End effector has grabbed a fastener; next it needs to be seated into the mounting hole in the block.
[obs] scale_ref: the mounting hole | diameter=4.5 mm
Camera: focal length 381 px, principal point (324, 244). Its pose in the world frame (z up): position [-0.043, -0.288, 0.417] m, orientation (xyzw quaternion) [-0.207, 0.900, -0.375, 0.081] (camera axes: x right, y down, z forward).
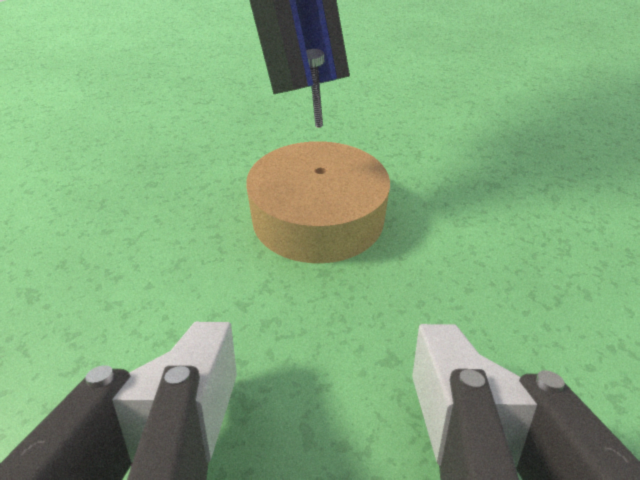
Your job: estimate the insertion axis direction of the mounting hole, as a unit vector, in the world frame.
[0.00, 0.00, -1.00]
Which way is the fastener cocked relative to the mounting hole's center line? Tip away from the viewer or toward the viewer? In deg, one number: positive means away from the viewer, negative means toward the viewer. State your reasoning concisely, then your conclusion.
If it were straight, the fastener would be seen about 62° from end-on
It's seen about 57° from end-on
Its back end leans 62 - 57 = 5° toward the viewer, so its tip points away from the viewer
=> 5
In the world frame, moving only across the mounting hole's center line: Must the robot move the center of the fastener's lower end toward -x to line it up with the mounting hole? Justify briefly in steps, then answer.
Move to the right ≈ 0.5 mm, along [-0.90, -0.44, 0.00]
Move away from the viewer ≈ -0.8 mm, along [0.44, -0.90, 0.00]
x: 0.5 × -0.9 + -0.8 × 0.44 = -0.8 mm
=> Yes
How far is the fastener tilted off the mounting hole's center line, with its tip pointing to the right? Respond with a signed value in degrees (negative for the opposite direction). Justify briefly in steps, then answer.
Tip at (319, 125)
20 mm back along its center line: (313, 70)
If it were straight, that would be at (319, 67)
The difference has a component of 5.3 px to the left
At about 3.16 px/mm, that's 5.3 / 3.16 = 1.7 mm
Its back end leans asin(1.7 / 20) = 5° that way, so its tip points to the right
=> 5
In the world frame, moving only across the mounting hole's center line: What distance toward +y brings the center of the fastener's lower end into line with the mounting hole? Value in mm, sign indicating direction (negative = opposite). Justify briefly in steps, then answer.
Move to the right ≈ 0.5 mm, along [-0.90, -0.44, 0.00]
Move away from the viewer ≈ -0.8 mm, along [0.44, -0.90, 0.00]
y: 0.5 × -0.44 + -0.8 × -0.9 = 0.5 mm
=> 0.5
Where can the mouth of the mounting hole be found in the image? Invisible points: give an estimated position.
(320, 170)
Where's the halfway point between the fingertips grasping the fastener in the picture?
(311, 85)
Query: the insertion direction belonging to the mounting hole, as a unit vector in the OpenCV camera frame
[-0.01, 0.71, 0.70]
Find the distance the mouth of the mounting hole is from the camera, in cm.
15.0 cm
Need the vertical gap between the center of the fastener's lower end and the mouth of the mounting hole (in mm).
18.2 mm
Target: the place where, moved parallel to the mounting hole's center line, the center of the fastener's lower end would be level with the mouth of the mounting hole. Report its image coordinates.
(319, 169)
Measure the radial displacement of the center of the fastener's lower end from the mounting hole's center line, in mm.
1.0 mm
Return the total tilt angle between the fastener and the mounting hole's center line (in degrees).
7°
